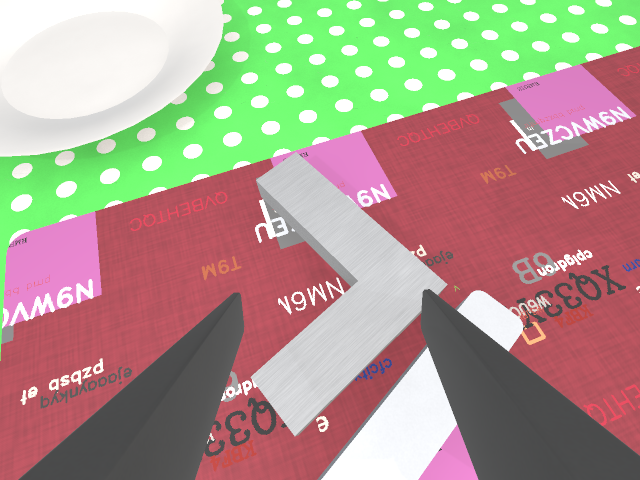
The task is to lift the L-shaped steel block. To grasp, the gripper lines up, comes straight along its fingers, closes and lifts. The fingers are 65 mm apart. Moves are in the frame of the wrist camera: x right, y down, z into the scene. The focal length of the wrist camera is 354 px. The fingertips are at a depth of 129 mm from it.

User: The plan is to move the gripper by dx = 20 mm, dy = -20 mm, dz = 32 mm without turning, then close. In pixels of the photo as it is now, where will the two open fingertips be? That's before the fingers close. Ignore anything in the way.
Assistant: (301, 253) and (445, 250)

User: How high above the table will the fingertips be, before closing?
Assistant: 14 mm

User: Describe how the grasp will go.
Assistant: It slips out of the fingers as they lift.

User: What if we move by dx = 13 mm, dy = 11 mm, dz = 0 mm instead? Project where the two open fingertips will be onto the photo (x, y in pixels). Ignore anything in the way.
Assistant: (278, 342) and (458, 339)
